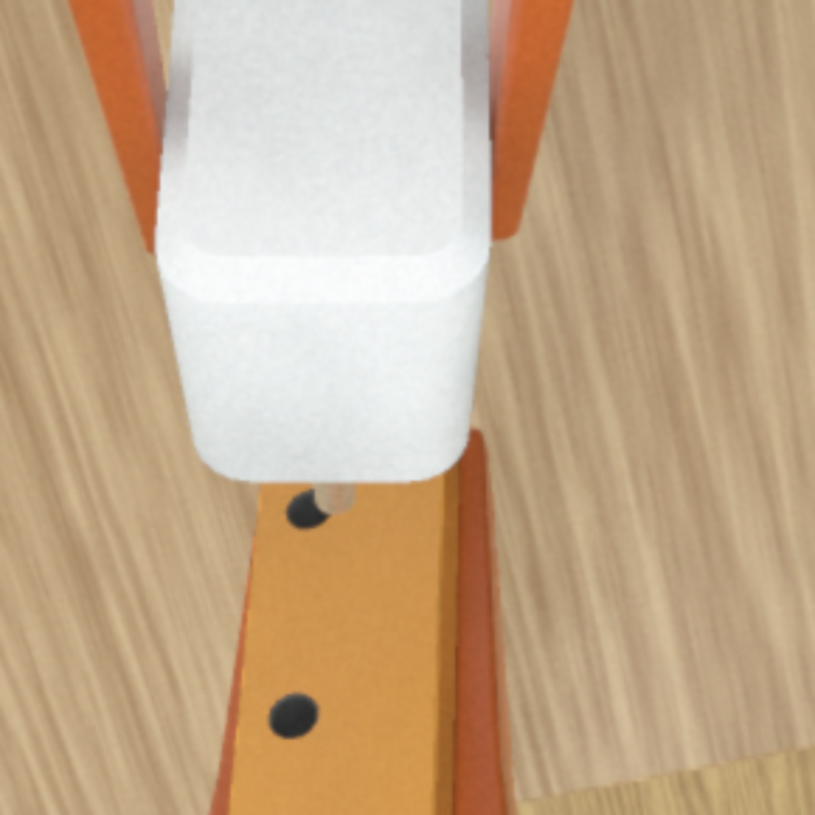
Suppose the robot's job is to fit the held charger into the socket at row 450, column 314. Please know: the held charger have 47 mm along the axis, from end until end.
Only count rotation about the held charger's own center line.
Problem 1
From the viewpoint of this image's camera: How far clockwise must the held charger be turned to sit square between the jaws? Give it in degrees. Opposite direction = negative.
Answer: -3
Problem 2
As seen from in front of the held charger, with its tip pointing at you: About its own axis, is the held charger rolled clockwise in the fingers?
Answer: no
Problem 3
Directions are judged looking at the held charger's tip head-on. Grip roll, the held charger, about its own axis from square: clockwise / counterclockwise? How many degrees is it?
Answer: counterclockwise, 3 degrees
